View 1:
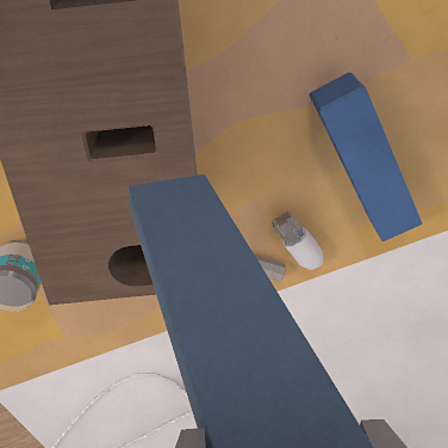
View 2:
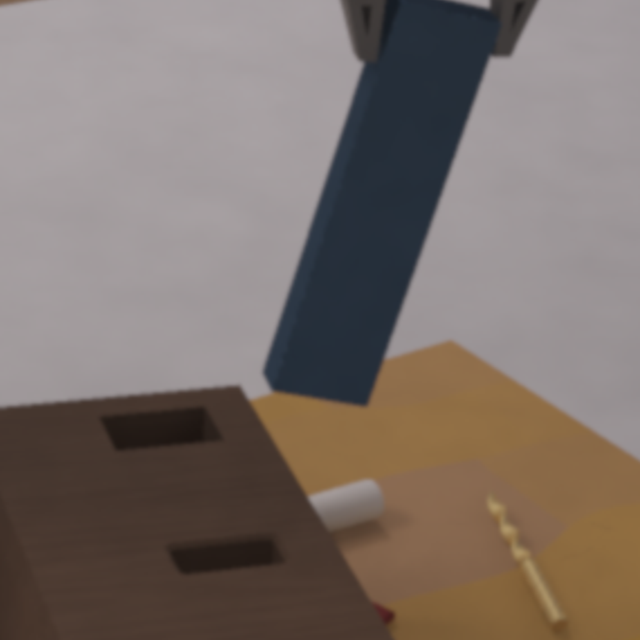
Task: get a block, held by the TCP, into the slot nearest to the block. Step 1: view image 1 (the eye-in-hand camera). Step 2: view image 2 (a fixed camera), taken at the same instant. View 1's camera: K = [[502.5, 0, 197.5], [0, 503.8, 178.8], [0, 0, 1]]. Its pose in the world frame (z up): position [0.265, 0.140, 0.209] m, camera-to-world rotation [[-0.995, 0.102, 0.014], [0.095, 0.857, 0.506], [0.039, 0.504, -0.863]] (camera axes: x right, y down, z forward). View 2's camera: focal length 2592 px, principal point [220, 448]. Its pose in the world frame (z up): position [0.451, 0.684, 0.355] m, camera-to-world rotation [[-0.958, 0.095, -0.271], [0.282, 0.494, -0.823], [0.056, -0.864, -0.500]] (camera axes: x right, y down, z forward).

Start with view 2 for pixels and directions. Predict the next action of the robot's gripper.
Tilt the block's rear end 13 deg left and 5 deg towards the camera, pivoting on its tip. Twist it 4 deg counterclockwise, as seen from its rear end. Shift the block 16.4 mm left and 7.1 mm towards the camera. Then guide it straight in.
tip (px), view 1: [168, 193]
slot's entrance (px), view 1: [120, 143]
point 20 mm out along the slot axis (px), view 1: [115, 171]
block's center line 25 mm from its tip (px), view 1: [190, 242]
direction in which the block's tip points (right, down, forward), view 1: [-0.27, -0.47, 0.84]
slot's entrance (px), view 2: [228, 553]
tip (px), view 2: [314, 389]
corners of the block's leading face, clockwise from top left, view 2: [261, 371], [357, 387], [368, 407], [271, 391]
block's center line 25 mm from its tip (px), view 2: [349, 287]
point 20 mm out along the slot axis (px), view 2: [233, 476]
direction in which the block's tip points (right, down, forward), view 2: [-0.28, 0.86, 0.42]
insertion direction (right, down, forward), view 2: [-0.06, 0.86, 0.50]
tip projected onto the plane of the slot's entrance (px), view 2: [301, 541]
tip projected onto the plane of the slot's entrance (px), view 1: [169, 136]
